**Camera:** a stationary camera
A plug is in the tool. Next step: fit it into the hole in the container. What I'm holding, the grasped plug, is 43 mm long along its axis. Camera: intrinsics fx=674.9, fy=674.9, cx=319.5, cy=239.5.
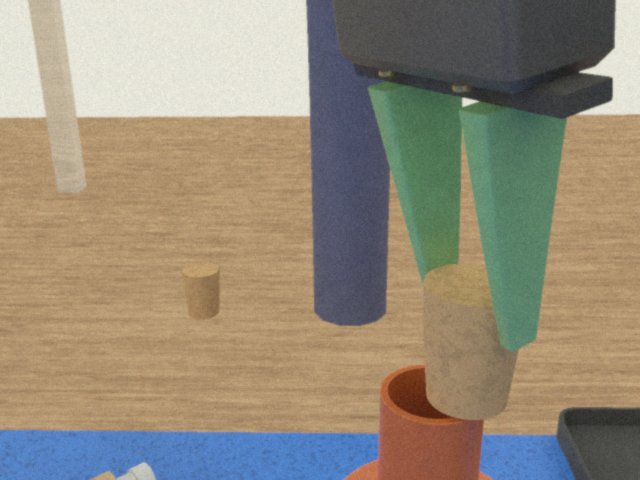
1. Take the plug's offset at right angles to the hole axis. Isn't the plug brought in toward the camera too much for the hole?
Yes

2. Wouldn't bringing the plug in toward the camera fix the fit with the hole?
No

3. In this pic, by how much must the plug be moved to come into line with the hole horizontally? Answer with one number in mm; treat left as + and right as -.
+12 mm

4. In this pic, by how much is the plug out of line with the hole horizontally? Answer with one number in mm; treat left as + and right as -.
-12 mm

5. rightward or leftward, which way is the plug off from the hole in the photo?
rightward
